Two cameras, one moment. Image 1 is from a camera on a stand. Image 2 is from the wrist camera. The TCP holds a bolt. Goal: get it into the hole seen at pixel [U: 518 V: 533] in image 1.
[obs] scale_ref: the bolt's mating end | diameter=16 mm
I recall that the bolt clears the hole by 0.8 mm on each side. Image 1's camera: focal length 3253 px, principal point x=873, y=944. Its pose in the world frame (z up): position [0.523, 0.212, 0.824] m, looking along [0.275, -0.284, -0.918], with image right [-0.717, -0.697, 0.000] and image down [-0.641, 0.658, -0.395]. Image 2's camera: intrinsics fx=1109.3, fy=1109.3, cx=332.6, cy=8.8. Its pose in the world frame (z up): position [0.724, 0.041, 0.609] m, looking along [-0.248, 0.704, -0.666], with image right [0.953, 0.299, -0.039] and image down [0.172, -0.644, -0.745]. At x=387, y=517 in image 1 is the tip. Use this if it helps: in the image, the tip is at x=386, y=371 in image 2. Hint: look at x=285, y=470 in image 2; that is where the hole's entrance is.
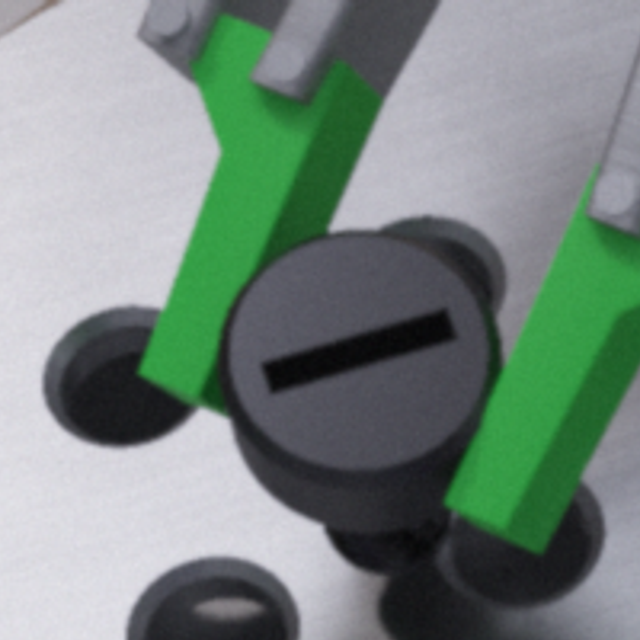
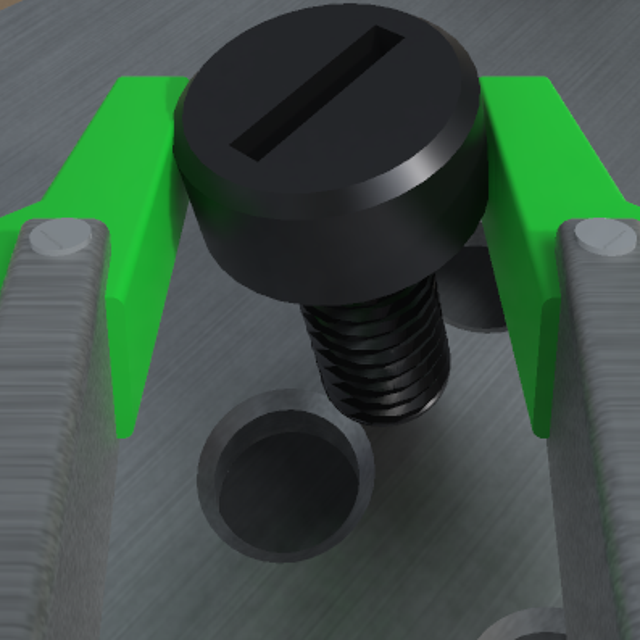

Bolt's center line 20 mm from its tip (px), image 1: x=375, y=448
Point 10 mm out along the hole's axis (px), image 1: x=510, y=490
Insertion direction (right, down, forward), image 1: [0.00, 0.40, 0.92]
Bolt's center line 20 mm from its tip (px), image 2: x=361, y=262
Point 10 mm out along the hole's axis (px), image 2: x=279, y=429
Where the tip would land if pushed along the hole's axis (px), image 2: x=387, y=402
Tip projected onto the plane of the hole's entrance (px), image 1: x=395, y=548

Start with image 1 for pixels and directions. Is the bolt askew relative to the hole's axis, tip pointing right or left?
Left

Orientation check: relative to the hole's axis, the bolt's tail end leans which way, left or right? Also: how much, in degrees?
2° right

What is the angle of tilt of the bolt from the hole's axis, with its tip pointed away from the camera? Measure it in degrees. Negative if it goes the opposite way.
9

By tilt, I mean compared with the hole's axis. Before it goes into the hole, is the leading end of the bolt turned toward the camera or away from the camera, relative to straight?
away

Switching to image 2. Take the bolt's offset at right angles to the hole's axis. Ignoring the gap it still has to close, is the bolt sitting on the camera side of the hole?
No

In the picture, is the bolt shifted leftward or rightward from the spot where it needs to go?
It's shifted rightward.

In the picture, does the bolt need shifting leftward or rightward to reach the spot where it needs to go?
It needs shifting leftward.
